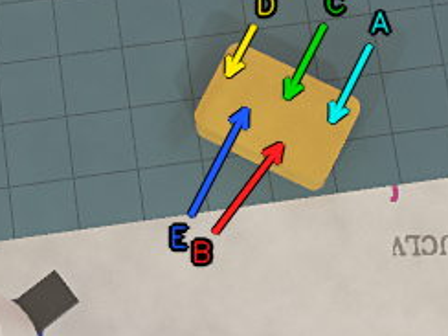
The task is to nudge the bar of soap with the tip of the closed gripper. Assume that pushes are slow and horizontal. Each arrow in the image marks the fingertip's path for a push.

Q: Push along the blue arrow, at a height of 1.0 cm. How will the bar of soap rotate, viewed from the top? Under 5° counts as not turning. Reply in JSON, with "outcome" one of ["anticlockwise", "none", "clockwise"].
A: {"outcome": "clockwise"}
